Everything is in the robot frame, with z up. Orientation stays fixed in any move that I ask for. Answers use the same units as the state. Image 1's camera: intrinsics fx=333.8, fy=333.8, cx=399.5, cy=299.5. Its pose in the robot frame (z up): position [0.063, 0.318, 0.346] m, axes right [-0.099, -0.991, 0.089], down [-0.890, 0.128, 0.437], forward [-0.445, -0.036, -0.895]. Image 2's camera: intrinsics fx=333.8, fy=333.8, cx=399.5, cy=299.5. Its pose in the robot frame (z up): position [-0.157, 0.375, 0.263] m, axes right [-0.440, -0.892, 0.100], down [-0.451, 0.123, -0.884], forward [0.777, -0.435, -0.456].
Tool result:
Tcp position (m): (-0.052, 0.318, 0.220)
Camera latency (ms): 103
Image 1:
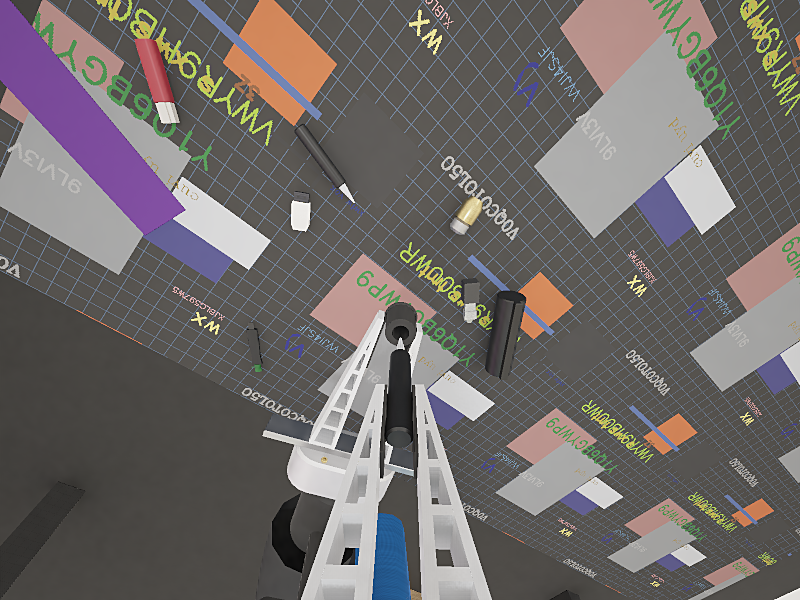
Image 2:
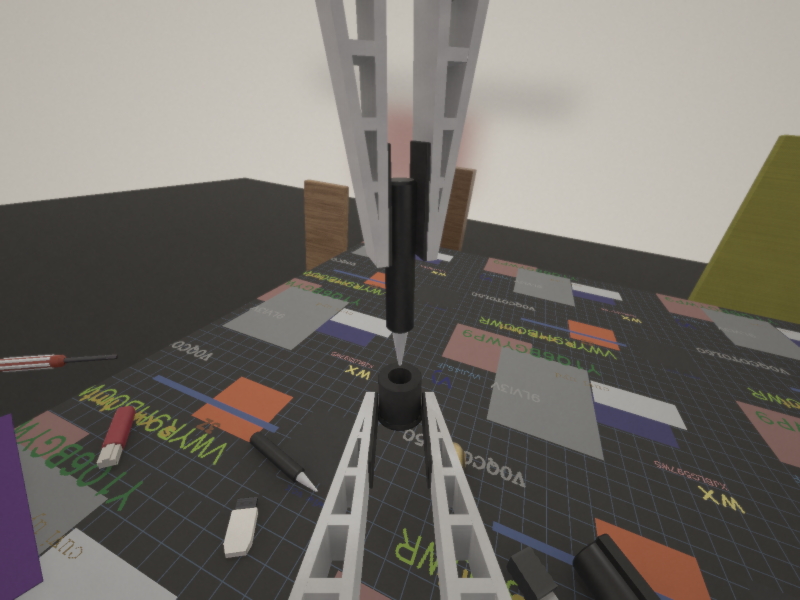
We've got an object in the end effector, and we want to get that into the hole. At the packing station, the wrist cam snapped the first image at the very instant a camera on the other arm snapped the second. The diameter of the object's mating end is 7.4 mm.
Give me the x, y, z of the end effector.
(-0.052, 0.318, 0.220)
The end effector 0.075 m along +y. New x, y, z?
(-0.052, 0.393, 0.220)
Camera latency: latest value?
103 ms
